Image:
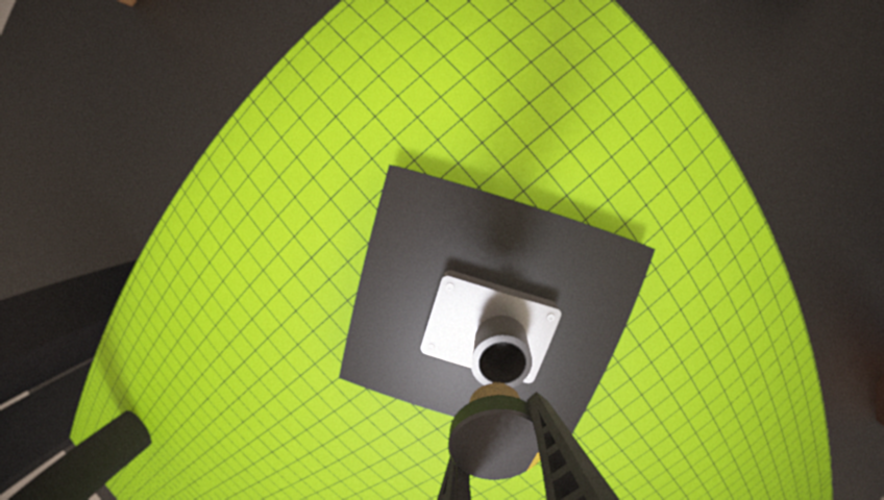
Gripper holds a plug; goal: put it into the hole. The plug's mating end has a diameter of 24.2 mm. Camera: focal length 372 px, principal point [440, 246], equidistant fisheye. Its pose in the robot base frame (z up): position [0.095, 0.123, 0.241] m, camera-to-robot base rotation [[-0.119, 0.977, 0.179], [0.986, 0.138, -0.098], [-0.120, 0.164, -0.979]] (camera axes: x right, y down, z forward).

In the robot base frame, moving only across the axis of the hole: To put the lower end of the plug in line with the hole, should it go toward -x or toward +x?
+x
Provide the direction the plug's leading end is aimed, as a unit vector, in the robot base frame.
[-0.02, -0.03, -1.00]
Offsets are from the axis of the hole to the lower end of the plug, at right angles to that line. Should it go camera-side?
No.
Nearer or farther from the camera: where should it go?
farther
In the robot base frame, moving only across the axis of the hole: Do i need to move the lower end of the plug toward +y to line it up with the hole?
Yes
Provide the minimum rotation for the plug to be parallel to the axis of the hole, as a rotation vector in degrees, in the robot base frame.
[2, -1, 0]
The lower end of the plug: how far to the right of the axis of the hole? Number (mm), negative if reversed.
-4.2
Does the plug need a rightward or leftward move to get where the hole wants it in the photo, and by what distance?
Rightward, 4.2 mm
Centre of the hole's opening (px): [502, 363]
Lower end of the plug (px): [494, 404]
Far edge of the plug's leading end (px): [495, 423]
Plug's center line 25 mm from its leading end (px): [497, 443]
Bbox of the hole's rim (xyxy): [477, 341, 526, 384]
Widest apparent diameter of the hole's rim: 49 px
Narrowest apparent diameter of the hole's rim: 42 px
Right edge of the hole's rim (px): [526, 361]
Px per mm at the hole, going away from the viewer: 1.7
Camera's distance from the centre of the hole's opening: 19.5 cm
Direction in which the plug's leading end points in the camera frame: [0.09, -0.19, 0.98]
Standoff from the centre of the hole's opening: 44.6 mm
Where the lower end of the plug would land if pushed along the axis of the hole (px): [493, 356]
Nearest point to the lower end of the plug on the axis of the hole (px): [505, 412]
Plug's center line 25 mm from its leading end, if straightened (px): [495, 442]
